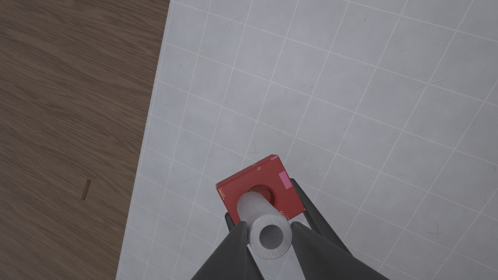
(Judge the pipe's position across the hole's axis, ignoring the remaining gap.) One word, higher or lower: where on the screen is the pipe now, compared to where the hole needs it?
lower
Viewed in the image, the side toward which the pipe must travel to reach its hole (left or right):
Right
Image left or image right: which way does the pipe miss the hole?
Image left
